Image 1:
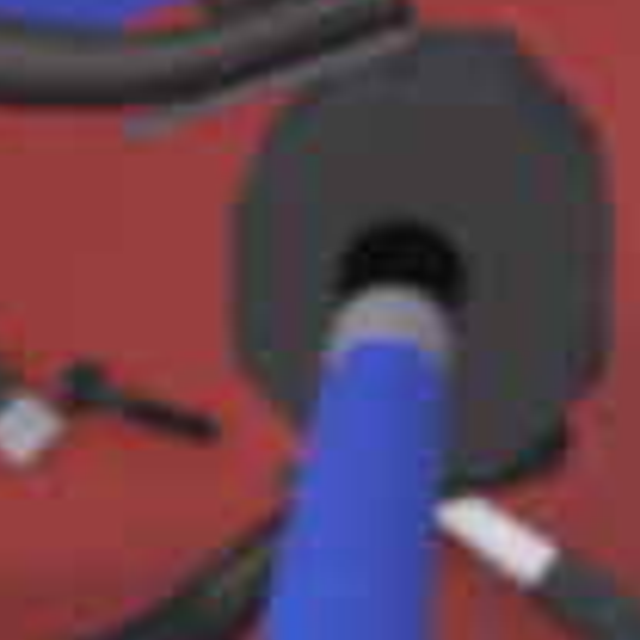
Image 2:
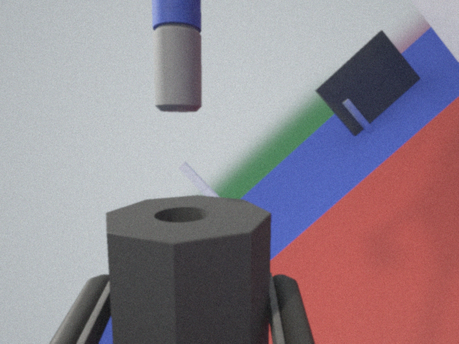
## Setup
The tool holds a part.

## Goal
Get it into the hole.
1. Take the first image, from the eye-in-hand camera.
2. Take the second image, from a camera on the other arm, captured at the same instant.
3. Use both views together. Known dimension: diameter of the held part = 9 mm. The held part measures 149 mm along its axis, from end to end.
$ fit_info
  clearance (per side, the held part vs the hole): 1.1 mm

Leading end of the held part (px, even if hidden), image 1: x=392, y=344
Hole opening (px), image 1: x=402, y=286
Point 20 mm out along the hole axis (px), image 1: x=392, y=347
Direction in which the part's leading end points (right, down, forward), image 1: [0.00, -0.41, 0.91]
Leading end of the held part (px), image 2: x=178, y=111
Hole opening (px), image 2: x=182, y=214
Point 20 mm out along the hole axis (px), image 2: x=180, y=113
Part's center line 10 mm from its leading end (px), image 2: x=177, y=57
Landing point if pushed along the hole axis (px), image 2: x=181, y=213
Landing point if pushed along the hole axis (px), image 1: x=402, y=281
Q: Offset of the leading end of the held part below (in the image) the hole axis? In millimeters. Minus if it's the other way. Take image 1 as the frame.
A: -0.4
